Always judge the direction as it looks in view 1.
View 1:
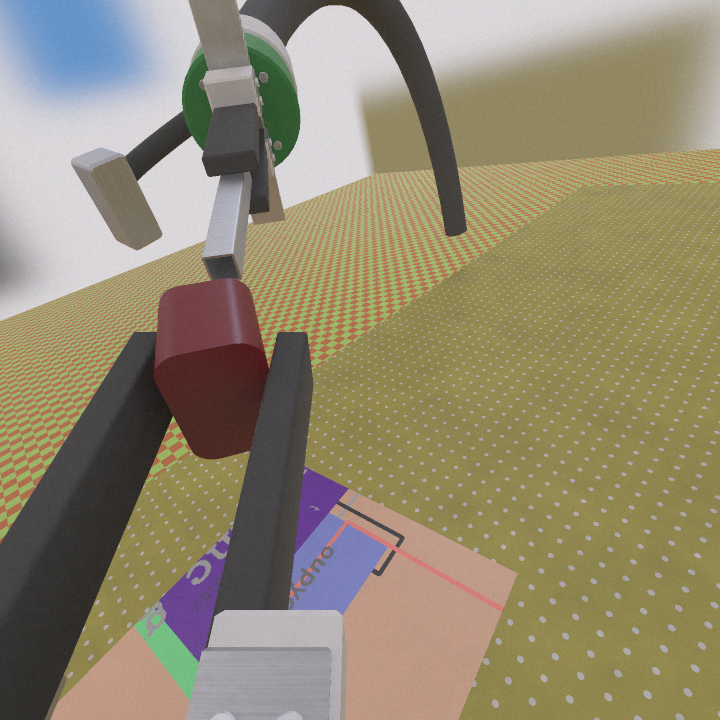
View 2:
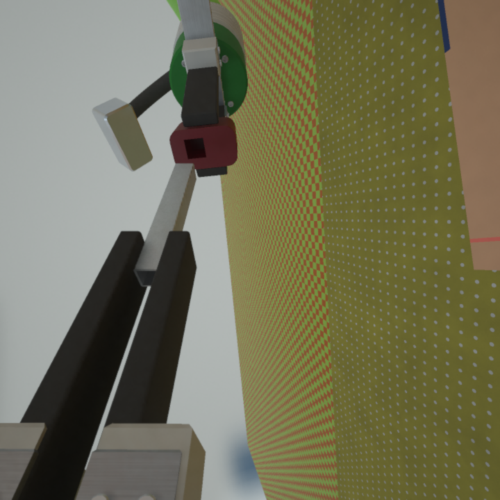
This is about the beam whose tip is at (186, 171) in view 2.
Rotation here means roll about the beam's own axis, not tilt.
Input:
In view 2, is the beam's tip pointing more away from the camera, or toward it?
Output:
away
